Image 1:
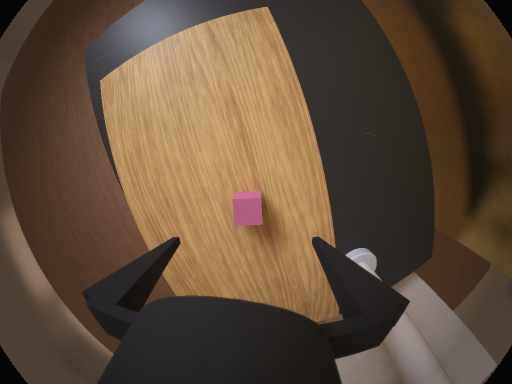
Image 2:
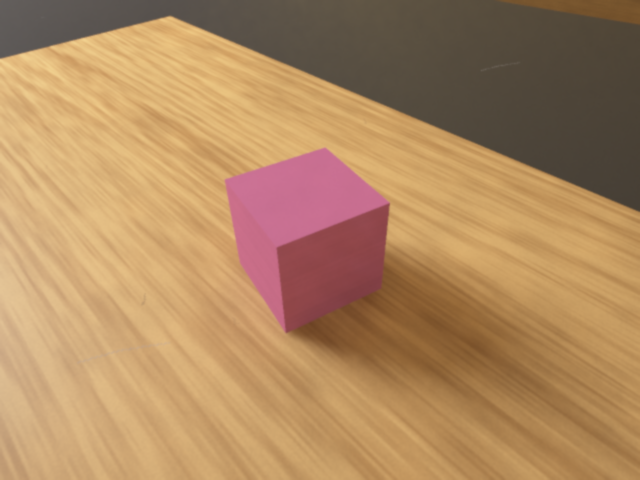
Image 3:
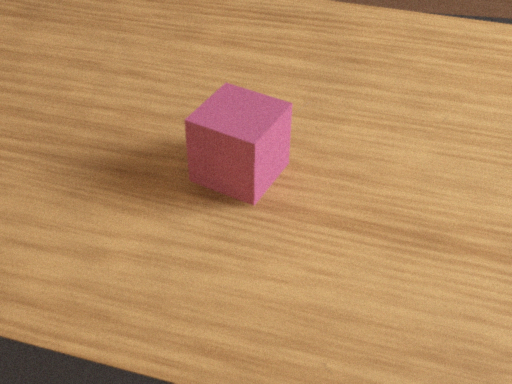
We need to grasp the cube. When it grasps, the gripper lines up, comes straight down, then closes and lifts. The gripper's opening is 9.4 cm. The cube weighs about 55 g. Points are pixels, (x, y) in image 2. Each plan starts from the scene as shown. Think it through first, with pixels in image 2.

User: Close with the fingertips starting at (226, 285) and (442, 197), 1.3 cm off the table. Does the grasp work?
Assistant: Way in: clear.
The fingers overlap it by 2.6 cm from their tips.
Width at the pads: 3.8 cm
Once gripped, the pads press on it head-on.
Weight: about 55 g
Center of mass: (306, 236), 0.2 cm horizontally from the middle of where it's gripped
The pads can hold that.
Answer: Yes

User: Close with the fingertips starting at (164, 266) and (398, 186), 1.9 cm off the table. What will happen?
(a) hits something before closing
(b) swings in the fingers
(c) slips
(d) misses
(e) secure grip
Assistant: Way in: clear.
The fingers overlap it by 2.0 cm from their tips.
Width at the pads: 3.9 cm
Once gripped, the pads press on it head-on.
Weight: about 55 g
Center of mass: (306, 236), 1.0 cm horizontally from the middle of where it's gripped
The pads can hold that.
Answer: e

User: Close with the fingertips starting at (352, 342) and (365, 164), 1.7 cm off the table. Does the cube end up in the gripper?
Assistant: Way in: clear.
The fingers overlap it by 2.2 cm from their tips.
They meet a corner or a slope.
That's too steep for friction to hold.
Answer: No
